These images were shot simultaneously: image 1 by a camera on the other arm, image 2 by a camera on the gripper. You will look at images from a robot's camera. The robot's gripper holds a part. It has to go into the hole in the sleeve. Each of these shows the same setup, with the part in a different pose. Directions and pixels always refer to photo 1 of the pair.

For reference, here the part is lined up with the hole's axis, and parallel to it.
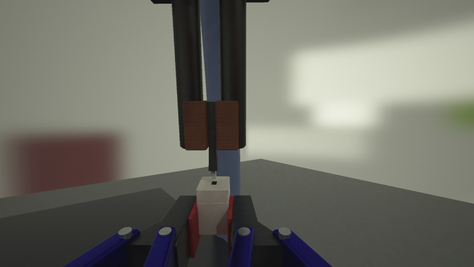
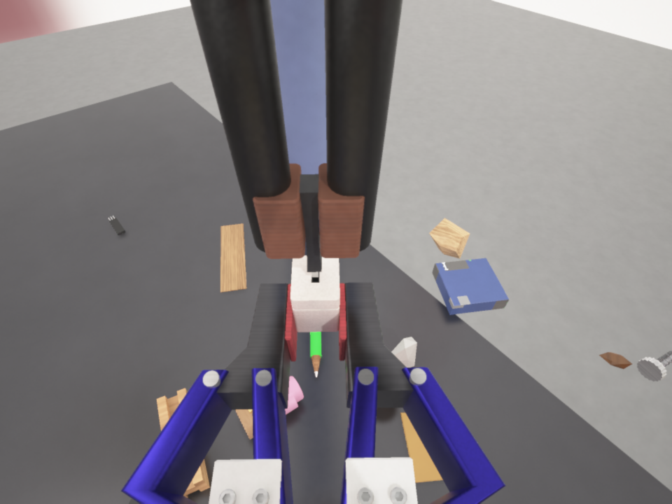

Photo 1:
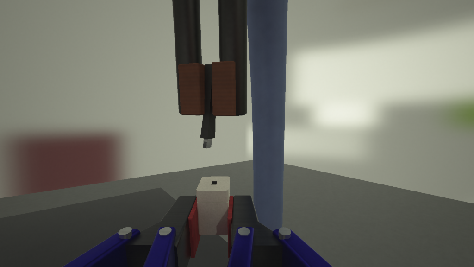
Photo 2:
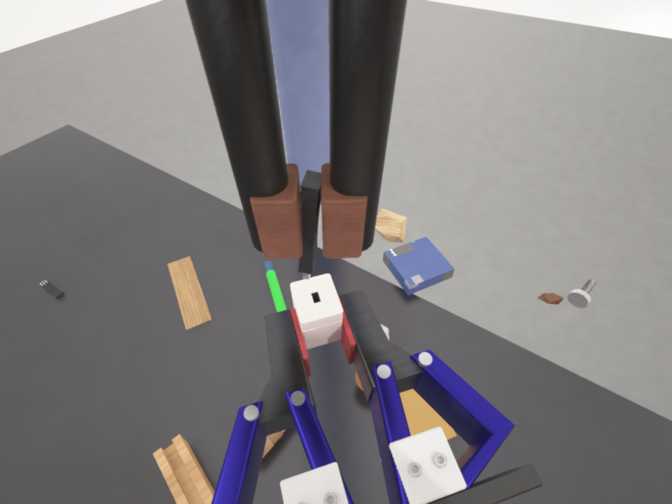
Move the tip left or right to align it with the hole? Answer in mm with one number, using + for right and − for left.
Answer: 2.9
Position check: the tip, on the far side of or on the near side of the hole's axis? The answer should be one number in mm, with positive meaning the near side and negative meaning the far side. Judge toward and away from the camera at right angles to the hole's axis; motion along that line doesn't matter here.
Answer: 1.5
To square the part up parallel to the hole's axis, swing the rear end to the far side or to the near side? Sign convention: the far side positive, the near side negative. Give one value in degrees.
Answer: -1
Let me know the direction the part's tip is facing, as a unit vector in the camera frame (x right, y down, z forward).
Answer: [-0.09, 0.98, 0.15]
